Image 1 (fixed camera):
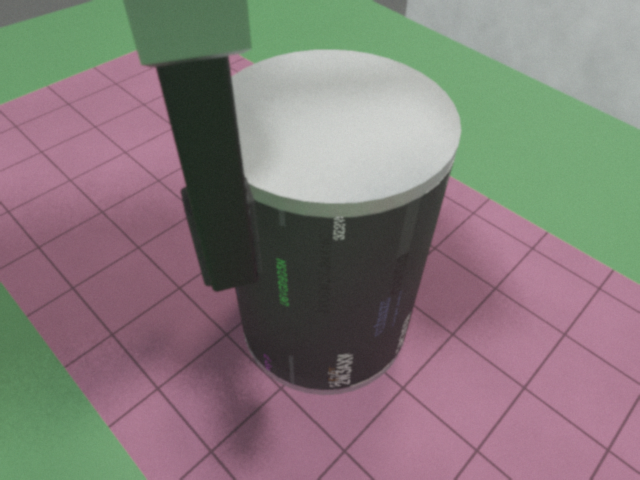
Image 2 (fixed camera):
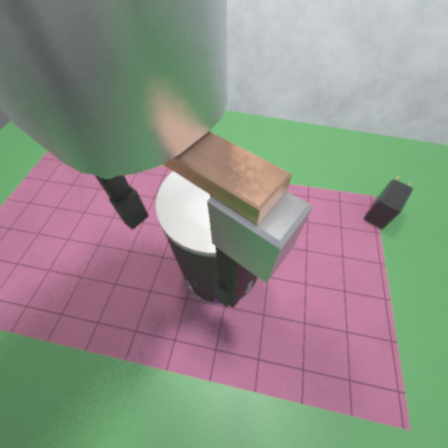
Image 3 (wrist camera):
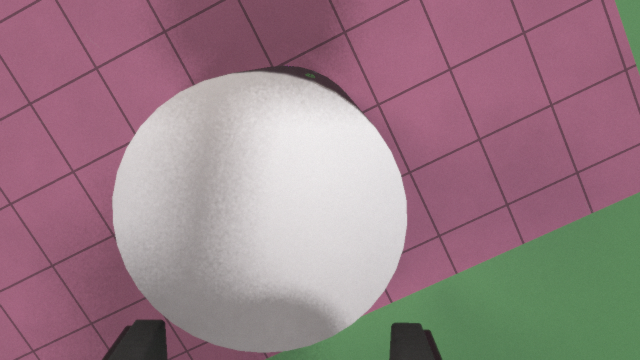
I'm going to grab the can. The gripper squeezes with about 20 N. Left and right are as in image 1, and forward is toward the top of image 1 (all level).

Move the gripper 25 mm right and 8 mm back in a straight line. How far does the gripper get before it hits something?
About 7 mm
